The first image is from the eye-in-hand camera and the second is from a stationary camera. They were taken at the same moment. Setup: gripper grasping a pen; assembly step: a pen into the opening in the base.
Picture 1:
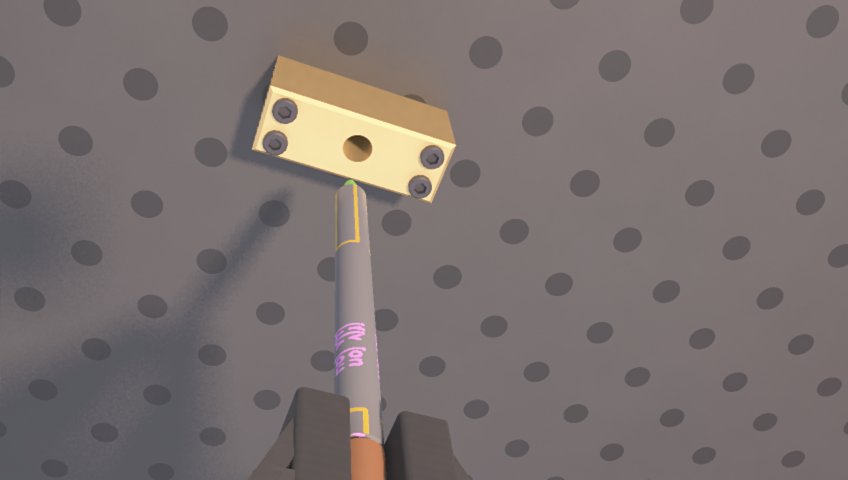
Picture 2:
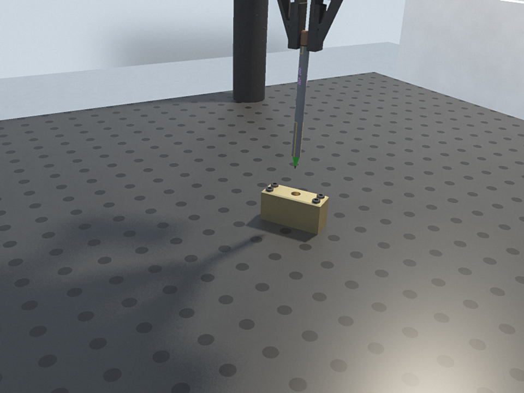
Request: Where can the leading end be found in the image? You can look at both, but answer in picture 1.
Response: (350, 179)
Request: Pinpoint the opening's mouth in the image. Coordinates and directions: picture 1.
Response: (357, 148)
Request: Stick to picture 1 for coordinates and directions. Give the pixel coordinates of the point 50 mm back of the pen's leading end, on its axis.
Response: (353, 281)
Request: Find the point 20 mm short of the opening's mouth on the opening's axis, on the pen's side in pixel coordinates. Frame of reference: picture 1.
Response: (357, 180)
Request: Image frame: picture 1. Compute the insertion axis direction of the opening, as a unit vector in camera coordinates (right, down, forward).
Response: [-0.07, -0.51, 0.86]
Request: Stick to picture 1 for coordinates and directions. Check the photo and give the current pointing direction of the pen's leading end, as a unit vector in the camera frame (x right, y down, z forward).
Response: [-0.09, -0.47, 0.88]
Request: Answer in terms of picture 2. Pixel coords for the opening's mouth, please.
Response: (295, 193)
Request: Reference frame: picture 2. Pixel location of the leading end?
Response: (295, 168)
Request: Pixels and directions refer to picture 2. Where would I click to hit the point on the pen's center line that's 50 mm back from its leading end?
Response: (299, 109)
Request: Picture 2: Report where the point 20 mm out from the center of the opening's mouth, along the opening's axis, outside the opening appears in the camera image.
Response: (297, 171)
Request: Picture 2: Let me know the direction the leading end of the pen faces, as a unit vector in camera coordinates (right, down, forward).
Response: [-0.05, 0.91, 0.41]
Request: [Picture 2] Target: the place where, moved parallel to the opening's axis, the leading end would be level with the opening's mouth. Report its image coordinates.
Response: (293, 192)
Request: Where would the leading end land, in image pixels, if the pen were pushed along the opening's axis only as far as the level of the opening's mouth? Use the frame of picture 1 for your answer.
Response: (350, 143)
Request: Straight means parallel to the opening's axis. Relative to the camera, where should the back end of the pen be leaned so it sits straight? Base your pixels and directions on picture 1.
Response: Away from the camera
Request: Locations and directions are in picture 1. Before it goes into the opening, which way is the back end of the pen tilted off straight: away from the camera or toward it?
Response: The back end is tilted 2.5° toward the camera.
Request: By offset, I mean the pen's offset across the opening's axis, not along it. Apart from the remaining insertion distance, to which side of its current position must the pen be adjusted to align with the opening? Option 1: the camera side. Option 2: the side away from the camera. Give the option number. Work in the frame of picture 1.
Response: 2
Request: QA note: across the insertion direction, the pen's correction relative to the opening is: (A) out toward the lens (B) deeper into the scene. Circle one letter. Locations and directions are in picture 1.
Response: B
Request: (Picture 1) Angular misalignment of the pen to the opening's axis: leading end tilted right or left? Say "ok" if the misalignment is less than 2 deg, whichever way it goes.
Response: ok
